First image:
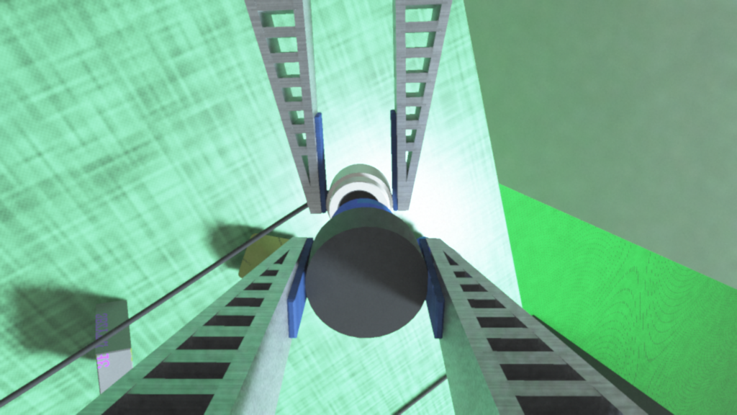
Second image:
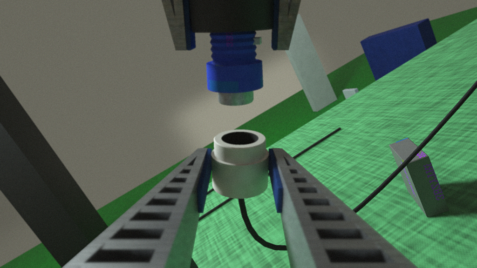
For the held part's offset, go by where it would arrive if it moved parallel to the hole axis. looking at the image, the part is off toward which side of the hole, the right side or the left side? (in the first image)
the right side
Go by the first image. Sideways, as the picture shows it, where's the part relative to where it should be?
Too far right
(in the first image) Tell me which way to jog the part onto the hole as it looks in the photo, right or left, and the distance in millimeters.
Left, 1.6 millimeters
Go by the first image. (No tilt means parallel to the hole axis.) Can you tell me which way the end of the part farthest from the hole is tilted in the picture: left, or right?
Right
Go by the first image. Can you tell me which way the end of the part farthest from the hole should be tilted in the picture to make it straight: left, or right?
Left
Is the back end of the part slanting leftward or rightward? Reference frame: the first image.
It slants rightward.
